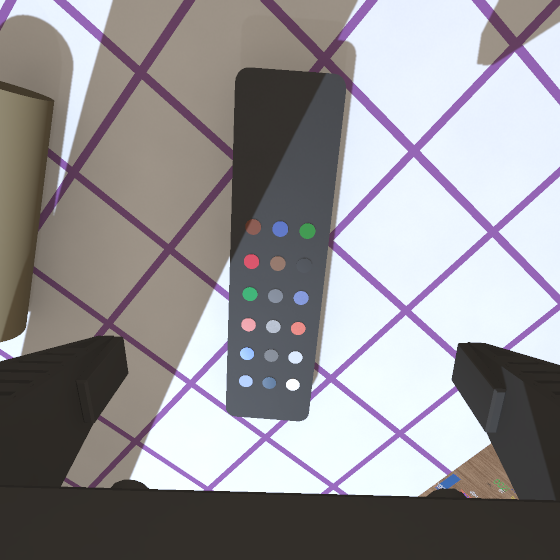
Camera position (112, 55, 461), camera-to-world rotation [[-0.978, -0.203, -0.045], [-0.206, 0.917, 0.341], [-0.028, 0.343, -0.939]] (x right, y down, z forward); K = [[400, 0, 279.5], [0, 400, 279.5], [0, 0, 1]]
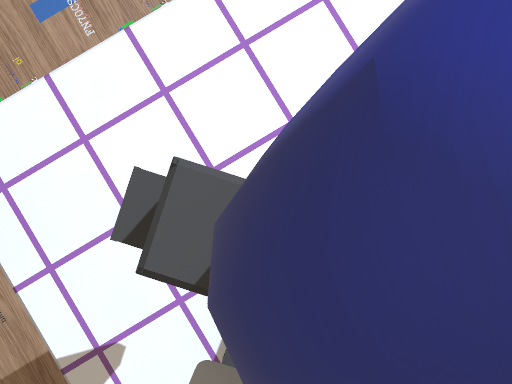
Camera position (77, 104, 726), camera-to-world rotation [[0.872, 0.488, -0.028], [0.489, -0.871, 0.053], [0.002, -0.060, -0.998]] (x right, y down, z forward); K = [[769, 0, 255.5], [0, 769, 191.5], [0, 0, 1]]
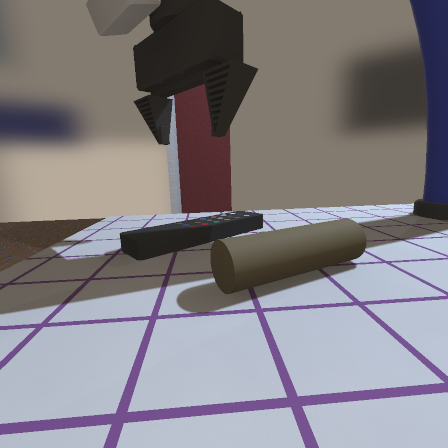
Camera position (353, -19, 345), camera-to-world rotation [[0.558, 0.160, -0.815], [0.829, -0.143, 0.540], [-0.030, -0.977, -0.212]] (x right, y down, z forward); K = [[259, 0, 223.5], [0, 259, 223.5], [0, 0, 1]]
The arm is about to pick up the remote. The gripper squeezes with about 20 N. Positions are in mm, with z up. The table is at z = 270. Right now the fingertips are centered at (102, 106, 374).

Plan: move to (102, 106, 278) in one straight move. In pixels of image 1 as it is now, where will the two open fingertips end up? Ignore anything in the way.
(204, 251) and (376, 253)

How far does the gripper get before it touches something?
All the way

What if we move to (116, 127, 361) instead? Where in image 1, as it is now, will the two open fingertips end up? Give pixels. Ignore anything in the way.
(91, 383) and (368, 389)
